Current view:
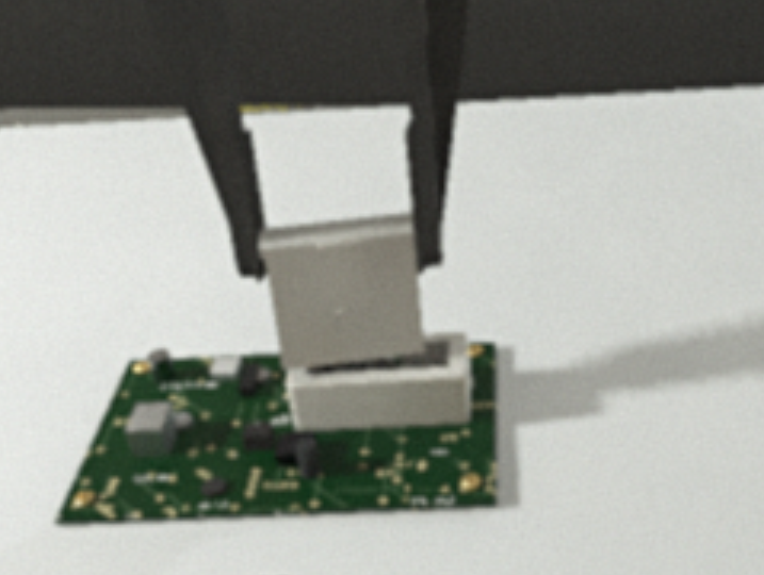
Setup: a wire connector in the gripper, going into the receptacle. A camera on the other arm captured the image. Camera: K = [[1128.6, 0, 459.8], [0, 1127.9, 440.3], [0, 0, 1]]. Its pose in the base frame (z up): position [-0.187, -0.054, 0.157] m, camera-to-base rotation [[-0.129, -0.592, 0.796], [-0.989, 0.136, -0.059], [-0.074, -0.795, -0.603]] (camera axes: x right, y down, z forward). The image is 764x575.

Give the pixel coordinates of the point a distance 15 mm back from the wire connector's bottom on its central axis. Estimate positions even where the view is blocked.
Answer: (345, 292)
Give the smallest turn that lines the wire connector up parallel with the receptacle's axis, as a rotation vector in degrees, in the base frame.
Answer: [-2, -3, 0]
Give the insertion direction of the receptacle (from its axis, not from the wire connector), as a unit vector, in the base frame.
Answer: [0.00, 0.00, -1.00]
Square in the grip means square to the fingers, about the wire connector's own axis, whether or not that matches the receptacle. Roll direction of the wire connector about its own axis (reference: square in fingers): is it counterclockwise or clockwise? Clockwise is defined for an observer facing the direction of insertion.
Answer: Counterclockwise
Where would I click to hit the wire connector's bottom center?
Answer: (352, 350)
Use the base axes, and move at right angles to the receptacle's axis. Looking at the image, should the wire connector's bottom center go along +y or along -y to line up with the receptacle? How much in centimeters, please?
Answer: -y, 0.58 cm
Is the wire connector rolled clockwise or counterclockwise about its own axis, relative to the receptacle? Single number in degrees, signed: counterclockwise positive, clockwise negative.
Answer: 10.4
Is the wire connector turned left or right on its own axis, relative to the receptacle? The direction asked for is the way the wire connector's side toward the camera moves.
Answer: Right
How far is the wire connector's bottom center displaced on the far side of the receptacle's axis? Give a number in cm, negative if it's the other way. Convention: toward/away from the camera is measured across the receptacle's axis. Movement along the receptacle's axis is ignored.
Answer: 0.11
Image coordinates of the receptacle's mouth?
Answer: (378, 357)
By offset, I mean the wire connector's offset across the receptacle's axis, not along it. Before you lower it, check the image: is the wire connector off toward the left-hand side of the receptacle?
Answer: Yes
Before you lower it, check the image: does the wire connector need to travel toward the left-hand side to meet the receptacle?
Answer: No
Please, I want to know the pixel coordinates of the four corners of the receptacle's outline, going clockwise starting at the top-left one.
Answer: (311, 347), (450, 340), (448, 367), (305, 374)
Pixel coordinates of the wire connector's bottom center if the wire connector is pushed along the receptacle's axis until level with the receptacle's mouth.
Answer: (353, 358)
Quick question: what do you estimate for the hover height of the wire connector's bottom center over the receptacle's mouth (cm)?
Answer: 0.20 cm
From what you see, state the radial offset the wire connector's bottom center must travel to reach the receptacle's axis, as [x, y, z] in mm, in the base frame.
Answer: [-1.0, -5.8, 0.0]
